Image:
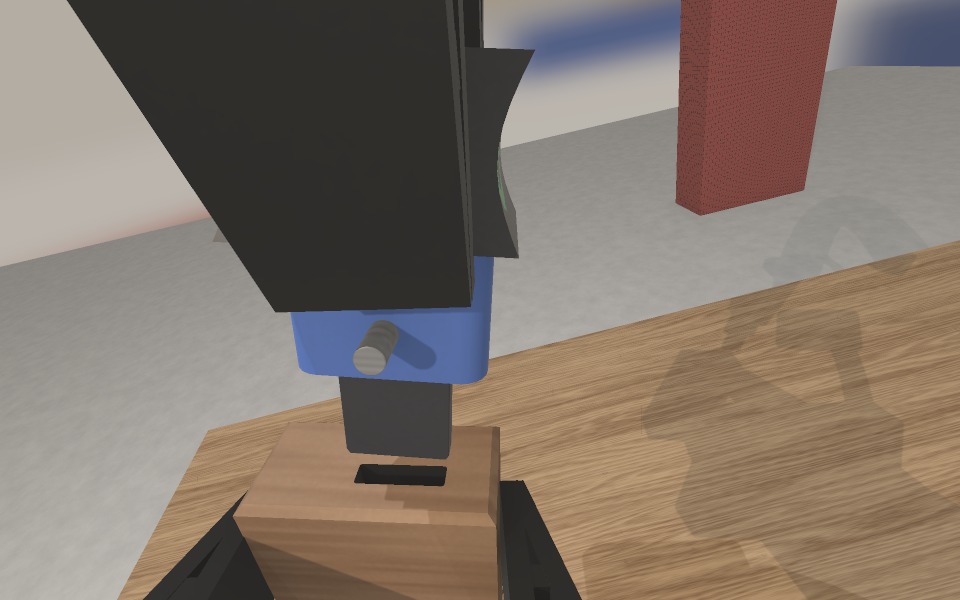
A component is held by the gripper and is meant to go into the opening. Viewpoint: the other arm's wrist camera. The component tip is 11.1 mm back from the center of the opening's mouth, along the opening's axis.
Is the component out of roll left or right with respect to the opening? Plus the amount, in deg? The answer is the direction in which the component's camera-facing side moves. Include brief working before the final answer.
Across its leading end, its midline runs from (353, 444) to (447, 451)
Matched to the opening, that would run from (353, 444) to (447, 451)
So it's rolled about 0°
Answer: 0 degrees
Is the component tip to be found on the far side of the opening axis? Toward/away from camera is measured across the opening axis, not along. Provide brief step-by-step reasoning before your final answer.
Leading end at (400, 448), opening at (401, 474)
Gap along the axis ≈ 11.1 mm
Pushed straight in, it lands at (409, 499)
Its miss has a component of 26.3 px to the near side
Scale that way ≈ 5.4 px/mm
Offset = 26.3 / 5.4 = 4.9 mm
Answer: no
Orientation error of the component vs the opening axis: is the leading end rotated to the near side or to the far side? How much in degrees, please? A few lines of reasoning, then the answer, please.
If it were straight, the component would be seen about 43° from end-on
It's seen about 47° from end-on
Its rear end leans 47 - 43 = 4° to the far side, so its leading end points to the near side
Answer: 4 degrees to the near side
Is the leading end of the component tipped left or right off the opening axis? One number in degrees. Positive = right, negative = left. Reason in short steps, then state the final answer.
Leading end at (400, 448)
10 mm back along its center line: (397, 388)
If it were straight, that would be at (390, 392)
The difference has a component of 7.8 px right
At about 8.05 px/mm, that's 7.8 / 8.05 = 1.0 mm
Its rear end leans asin(1.0 / 10) = 6° that way, so its leading end points left
Answer: -6
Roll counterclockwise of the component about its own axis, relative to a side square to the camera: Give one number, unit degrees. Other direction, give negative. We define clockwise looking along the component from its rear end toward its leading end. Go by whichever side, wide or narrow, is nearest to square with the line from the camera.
-15
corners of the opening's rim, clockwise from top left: (360, 463), (447, 466), (444, 486), (353, 483)
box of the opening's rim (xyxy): [353, 463, 447, 486]
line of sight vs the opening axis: 40 degrees
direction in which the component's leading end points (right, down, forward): [-0.04, 0.91, 0.42]
